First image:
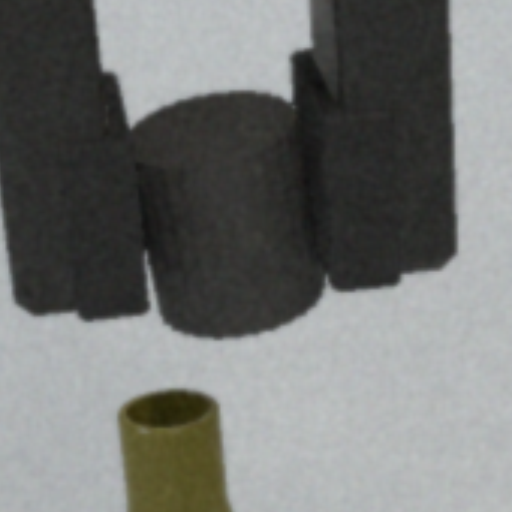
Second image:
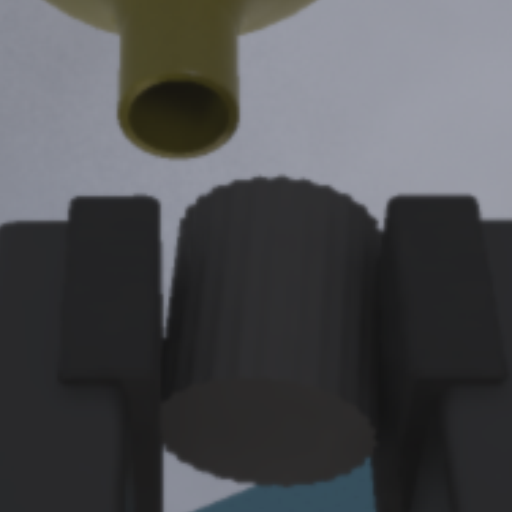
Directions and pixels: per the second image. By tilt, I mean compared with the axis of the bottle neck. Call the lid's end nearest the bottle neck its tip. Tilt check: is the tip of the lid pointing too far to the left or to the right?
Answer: right
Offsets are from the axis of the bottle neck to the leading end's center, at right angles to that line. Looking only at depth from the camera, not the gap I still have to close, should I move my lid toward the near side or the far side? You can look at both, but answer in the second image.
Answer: Toward the near side.
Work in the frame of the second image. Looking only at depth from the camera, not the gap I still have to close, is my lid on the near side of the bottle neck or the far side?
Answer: It's on the far side.
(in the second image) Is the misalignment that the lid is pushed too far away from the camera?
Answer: Yes
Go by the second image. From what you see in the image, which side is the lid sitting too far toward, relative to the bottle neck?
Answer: The right
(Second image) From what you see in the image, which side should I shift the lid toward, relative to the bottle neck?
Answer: The left
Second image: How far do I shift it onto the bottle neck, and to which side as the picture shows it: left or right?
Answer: 9 mm to the left
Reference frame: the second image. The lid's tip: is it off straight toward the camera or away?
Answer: Toward, by 5°.
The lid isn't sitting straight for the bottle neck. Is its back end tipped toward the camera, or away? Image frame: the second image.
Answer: Away
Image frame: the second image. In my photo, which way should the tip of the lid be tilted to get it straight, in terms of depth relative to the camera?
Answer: Away from the camera
